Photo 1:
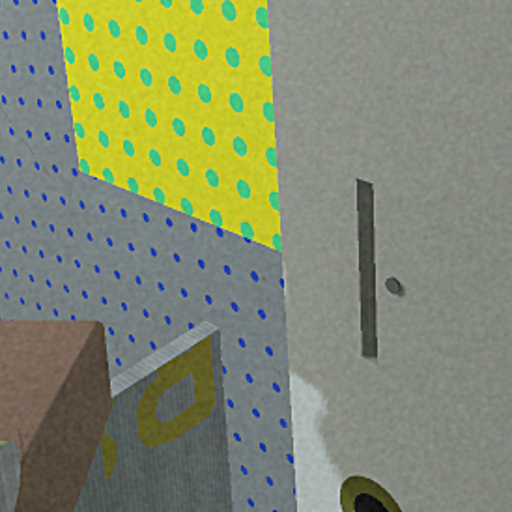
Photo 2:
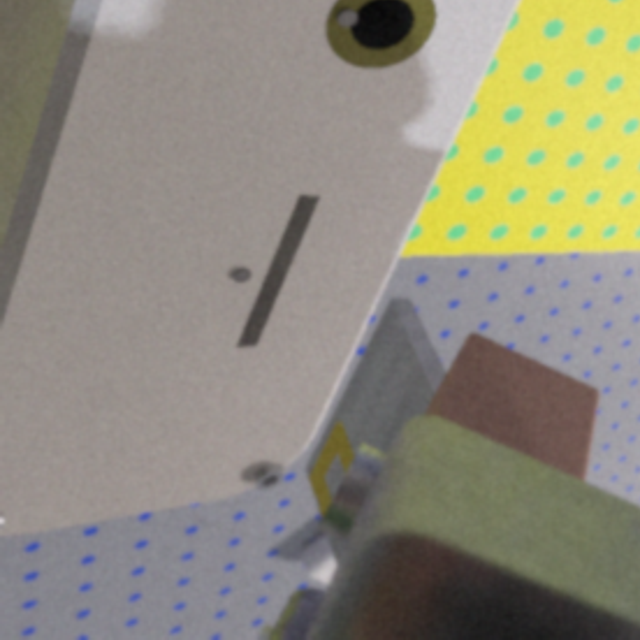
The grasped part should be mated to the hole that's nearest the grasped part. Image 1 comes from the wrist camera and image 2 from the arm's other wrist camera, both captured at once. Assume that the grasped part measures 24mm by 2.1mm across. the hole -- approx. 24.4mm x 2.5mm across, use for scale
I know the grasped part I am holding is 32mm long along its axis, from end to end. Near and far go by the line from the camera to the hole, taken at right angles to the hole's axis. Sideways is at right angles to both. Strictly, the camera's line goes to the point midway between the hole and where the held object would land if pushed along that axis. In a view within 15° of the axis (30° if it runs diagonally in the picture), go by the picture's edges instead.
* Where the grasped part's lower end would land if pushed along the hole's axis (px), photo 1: (366, 317)
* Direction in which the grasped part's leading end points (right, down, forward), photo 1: [0.63, -0.28, 0.73]
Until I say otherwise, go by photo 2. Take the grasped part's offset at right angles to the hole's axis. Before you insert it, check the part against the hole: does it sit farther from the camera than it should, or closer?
Closer
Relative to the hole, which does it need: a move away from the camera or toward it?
away
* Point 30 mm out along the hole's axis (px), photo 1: (171, 401)
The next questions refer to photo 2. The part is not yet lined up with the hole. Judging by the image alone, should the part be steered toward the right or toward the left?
Toward the left
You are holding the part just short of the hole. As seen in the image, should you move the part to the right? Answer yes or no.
No
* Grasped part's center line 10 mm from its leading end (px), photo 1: (145, 476)
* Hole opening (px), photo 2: (277, 273)
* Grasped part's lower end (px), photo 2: (355, 384)
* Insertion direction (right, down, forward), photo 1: [0.64, -0.26, 0.73]
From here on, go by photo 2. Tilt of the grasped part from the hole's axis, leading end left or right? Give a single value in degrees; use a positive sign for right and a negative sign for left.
0
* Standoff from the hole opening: 23.9 mm
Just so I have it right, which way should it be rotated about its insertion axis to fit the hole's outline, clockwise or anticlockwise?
Anticlockwise
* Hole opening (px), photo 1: (367, 273)
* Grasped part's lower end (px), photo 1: (221, 420)
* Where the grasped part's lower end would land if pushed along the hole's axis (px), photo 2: (295, 234)
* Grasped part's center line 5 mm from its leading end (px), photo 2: (370, 420)
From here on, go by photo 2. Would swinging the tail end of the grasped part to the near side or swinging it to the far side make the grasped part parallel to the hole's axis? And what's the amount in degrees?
Far side, 1 deg
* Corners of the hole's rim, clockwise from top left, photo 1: (356, 178), (373, 183), (377, 364), (361, 357)
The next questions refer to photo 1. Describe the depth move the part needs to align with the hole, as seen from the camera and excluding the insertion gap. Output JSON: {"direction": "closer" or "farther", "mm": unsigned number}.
{"direction": "closer", "mm": 4.5}
